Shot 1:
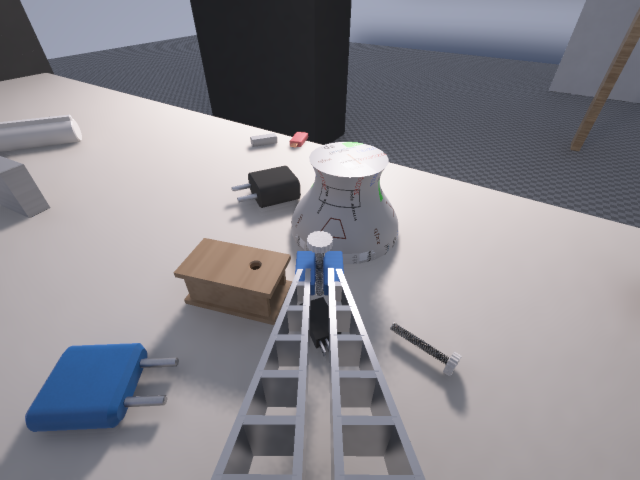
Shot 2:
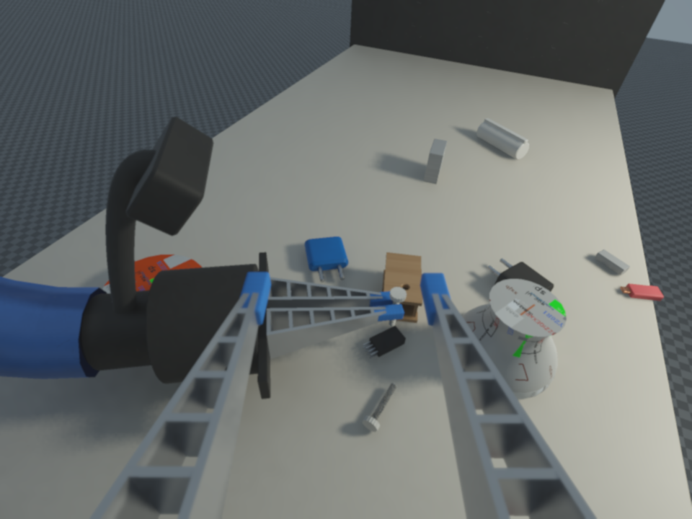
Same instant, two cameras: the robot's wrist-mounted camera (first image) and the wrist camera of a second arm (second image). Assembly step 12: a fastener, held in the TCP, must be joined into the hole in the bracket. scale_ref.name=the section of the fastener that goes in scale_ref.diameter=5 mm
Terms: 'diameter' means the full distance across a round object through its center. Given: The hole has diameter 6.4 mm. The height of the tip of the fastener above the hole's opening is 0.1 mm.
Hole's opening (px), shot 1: (255, 265)
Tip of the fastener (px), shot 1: (319, 292)
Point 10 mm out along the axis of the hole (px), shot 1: (253, 252)
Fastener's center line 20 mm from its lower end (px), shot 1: (319, 265)
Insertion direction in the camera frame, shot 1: [0.00, 0.77, 0.63]
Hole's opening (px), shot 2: (405, 286)
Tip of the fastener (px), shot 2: (391, 323)
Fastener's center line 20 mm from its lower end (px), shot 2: (395, 307)
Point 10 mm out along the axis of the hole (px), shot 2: (407, 278)
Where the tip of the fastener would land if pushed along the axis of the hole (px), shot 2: (391, 324)
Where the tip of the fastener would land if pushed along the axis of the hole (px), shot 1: (319, 293)

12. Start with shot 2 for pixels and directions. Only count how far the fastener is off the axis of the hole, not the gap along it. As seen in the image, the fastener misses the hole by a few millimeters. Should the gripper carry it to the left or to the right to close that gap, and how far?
To the right, 4.5 mm

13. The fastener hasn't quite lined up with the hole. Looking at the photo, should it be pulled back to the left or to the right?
It should be pulled back to the right.

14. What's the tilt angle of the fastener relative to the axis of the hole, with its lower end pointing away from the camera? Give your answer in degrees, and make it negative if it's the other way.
0

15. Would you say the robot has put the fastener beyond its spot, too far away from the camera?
No

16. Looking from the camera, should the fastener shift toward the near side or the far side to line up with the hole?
Far side
